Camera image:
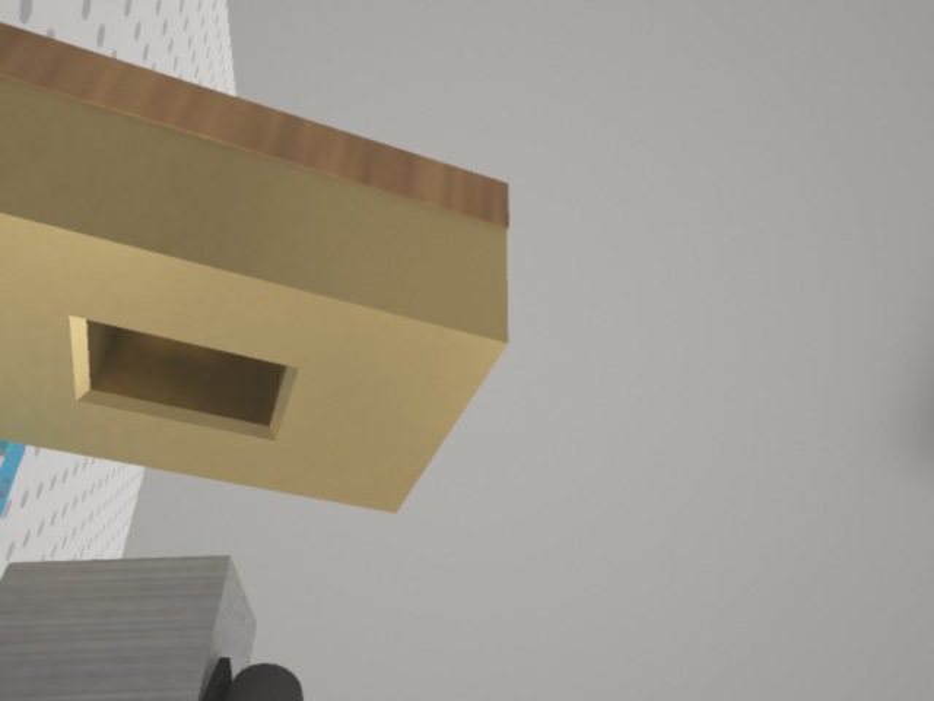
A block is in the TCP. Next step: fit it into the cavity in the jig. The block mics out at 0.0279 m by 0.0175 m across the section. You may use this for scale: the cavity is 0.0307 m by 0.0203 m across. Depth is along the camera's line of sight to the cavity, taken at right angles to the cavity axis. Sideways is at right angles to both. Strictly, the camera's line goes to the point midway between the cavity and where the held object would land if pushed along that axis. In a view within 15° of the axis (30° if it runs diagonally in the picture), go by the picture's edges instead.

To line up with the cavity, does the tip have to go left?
Yes
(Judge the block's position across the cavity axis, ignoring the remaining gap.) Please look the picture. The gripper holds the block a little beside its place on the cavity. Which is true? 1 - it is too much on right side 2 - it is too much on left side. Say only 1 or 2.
1
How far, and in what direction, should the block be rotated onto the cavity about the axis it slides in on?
20 degrees clockwise
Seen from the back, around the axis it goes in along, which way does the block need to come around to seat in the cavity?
Clockwise
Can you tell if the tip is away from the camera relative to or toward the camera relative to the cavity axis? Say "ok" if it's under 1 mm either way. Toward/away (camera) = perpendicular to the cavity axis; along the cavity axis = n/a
Toward
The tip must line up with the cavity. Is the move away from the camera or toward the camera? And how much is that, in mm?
Away, 2.4 mm
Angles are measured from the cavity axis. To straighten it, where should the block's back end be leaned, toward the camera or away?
It should be leaned away from the camera.
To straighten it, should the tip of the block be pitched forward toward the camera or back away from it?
The tip should be pitched forward toward the camera.
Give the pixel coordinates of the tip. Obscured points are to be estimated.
(141, 592)
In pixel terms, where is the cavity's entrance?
(183, 385)
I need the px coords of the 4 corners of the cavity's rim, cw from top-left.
(82, 325), (286, 371), (267, 434), (86, 397)
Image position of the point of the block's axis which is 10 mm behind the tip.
(118, 665)
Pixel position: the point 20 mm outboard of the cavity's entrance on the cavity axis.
(148, 493)
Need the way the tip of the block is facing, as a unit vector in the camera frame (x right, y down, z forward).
[-0.04, -0.67, 0.74]
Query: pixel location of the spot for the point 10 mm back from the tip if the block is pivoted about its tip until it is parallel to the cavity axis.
(117, 670)
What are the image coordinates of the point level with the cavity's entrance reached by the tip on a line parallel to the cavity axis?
(205, 382)
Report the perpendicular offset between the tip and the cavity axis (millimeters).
3.9 mm
